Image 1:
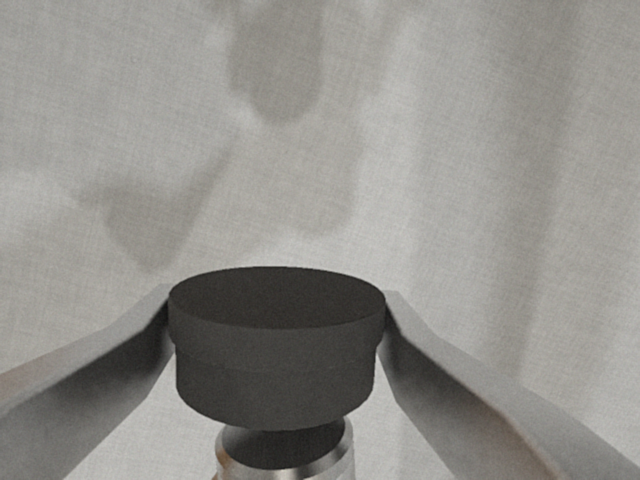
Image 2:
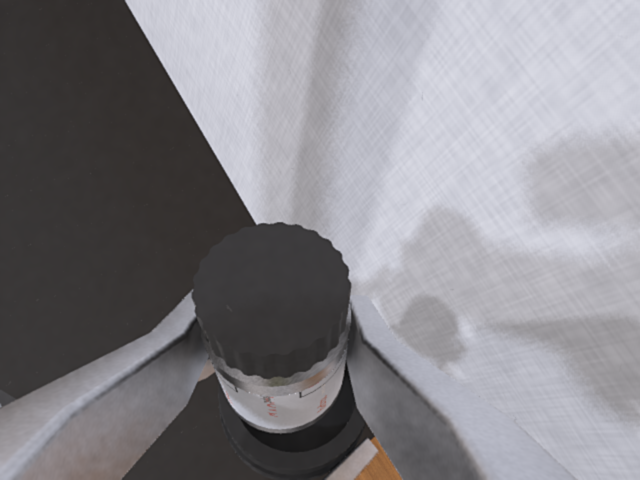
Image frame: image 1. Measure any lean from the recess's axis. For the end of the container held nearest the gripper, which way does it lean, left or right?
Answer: right

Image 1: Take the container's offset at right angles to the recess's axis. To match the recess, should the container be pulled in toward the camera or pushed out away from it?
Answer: Pushed out

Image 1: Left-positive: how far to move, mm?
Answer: 2 mm
